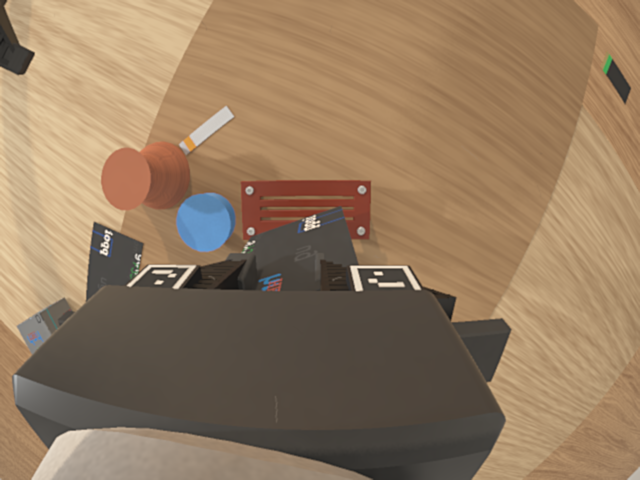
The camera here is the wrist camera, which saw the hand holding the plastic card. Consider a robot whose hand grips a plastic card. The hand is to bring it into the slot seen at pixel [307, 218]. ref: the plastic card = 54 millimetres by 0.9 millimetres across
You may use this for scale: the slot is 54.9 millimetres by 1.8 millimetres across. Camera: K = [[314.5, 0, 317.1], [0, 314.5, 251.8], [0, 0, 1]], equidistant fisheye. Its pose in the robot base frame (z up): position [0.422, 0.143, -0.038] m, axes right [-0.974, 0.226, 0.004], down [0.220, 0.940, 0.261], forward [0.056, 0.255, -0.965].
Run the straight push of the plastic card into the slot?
No. Tilt the plastic card's rear end 7° toward the top of the picture, pivoting on its tip. Twist it 19° clockwise, as seen from its rear end. Shift the plastic card 6 mm to the right. Then slide it straight in.
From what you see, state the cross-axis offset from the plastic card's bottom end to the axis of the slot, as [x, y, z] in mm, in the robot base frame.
[-6.2, 1.4, 0.0]
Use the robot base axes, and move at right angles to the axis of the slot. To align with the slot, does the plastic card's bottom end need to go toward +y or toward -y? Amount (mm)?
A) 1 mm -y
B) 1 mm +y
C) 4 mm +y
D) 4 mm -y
B
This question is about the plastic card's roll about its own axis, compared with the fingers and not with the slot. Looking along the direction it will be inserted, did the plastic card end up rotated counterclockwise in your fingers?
Yes
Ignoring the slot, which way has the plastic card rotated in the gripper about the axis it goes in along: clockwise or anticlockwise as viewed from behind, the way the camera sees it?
anticlockwise
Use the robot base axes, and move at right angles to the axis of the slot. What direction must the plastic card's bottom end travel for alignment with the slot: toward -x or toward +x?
-x
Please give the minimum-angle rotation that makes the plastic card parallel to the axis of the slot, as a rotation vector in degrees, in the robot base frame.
[7, -2, 0]
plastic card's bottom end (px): (295, 221)
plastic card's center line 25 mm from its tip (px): (291, 236)
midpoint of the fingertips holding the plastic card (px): (285, 265)
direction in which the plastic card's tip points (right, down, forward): [0.00, -0.37, 0.93]
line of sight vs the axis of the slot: 9°
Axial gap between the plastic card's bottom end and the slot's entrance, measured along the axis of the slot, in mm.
Hard to tell from nearly end-on: probably 6 to 25 mm. A look from the side would help.
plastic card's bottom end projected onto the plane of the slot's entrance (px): (296, 219)
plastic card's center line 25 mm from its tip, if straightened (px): (291, 230)
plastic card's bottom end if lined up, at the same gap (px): (306, 221)
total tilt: 7°
